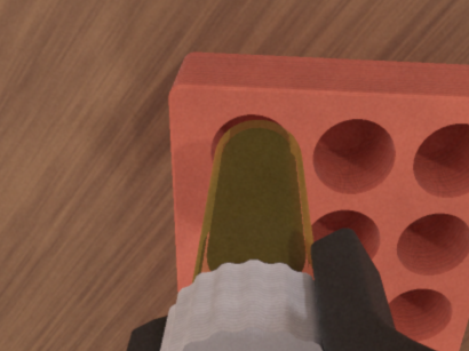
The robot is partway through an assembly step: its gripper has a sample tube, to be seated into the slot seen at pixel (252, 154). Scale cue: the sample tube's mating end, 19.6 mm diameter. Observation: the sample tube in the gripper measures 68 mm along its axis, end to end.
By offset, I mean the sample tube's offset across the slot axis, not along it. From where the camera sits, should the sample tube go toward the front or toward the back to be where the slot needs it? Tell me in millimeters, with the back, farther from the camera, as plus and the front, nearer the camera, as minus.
+11.7 mm
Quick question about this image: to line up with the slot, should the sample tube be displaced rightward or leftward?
It should be displaced leftward.
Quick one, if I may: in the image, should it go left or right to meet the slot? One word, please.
left
